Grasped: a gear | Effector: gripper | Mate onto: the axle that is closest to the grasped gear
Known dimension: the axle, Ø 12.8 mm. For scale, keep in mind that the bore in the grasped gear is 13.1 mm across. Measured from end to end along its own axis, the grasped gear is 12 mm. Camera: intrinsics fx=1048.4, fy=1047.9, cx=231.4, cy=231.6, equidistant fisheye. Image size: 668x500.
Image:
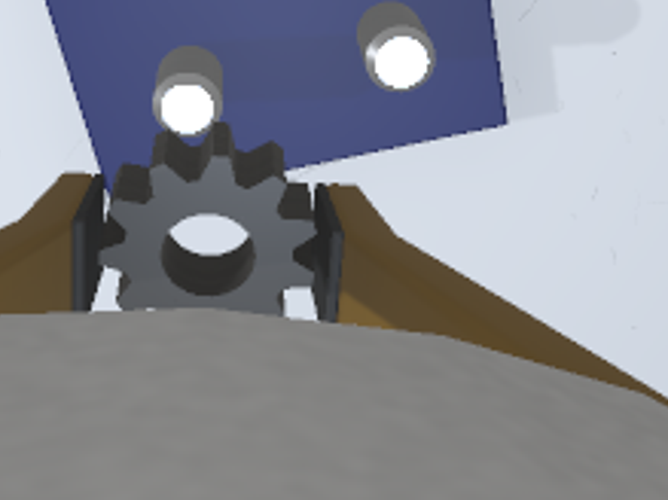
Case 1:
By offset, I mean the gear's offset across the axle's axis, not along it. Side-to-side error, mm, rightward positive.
4.9 mm
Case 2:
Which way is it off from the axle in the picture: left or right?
Right
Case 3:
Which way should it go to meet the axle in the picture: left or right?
Left
